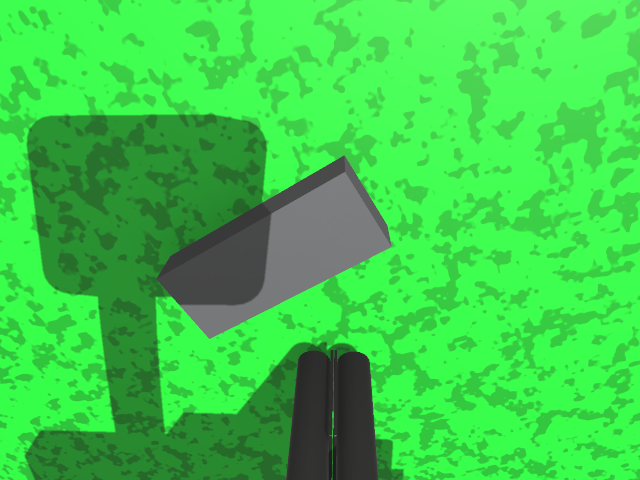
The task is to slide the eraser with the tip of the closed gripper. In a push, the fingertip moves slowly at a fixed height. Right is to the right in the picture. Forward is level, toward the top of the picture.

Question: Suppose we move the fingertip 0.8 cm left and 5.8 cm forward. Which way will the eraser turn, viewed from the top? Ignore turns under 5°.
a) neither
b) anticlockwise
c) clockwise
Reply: b

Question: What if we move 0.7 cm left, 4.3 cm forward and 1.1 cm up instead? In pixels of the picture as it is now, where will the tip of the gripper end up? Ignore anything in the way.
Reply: (301, 257)

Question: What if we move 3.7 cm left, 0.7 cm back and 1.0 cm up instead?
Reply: (188, 420)

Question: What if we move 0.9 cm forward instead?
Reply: (334, 350)
